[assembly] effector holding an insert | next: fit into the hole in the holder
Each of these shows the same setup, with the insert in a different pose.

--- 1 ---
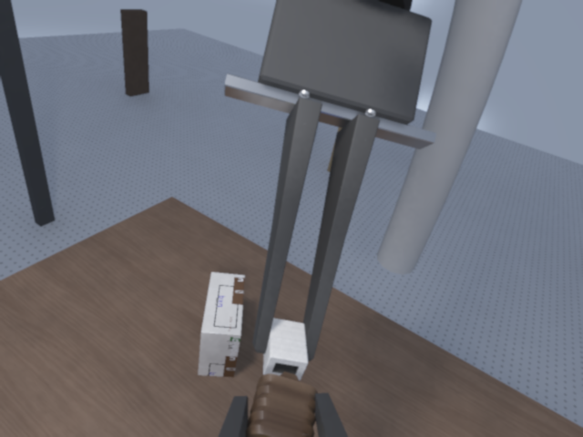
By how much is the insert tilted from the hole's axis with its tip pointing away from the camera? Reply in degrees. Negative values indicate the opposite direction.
2
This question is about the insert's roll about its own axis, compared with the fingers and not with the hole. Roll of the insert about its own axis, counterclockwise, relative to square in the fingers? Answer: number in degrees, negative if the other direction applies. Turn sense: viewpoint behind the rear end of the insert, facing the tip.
-15
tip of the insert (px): (289, 375)

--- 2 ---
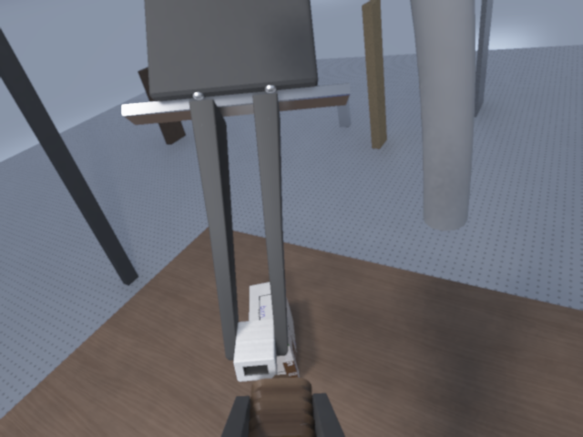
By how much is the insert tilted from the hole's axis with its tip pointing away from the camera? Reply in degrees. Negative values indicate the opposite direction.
5
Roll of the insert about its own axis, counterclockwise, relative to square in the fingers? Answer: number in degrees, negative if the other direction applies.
0
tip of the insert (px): (281, 376)

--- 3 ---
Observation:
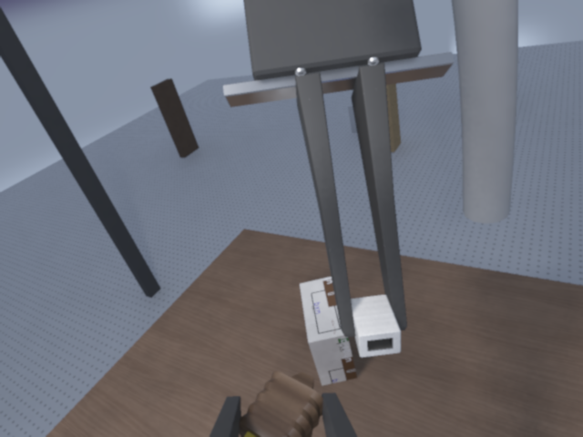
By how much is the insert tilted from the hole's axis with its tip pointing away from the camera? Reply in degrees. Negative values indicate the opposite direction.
0
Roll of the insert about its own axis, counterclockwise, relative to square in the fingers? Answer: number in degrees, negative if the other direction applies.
5
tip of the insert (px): (308, 376)
